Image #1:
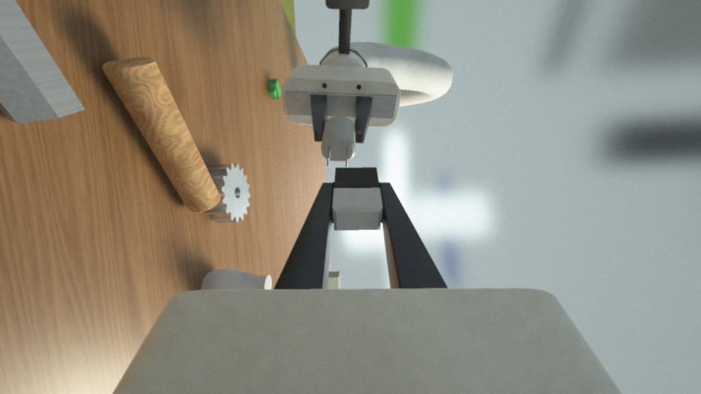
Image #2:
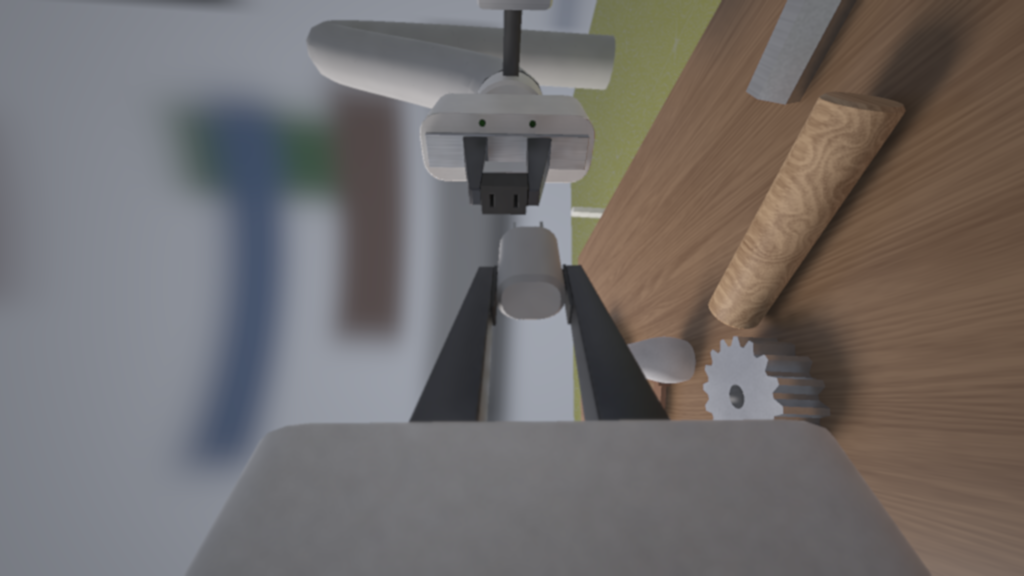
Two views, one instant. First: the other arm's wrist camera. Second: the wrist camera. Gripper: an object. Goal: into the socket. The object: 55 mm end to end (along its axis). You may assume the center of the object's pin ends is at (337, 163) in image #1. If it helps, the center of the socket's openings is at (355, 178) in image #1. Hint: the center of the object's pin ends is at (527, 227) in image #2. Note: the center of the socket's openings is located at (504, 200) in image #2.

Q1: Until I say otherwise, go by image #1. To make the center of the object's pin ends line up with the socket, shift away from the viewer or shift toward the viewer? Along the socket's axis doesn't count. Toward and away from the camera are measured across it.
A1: Toward

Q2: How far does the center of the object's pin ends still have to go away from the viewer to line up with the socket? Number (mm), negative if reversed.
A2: -3

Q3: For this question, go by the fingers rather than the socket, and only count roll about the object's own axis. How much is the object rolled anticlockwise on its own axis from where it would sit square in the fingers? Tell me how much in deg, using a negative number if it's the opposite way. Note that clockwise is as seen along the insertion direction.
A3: 0
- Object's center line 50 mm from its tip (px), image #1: (339, 131)
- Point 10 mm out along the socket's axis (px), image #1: (355, 169)
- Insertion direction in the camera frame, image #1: [0.00, 0.63, -0.77]
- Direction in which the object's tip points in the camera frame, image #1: [0.00, 0.64, -0.77]
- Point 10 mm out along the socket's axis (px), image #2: (503, 209)
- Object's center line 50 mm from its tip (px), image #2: (530, 293)
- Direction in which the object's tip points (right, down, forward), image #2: [0.01, -0.63, 0.78]
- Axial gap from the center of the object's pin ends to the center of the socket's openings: 22 mm
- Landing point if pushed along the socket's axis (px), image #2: (526, 205)
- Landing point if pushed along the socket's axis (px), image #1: (335, 182)
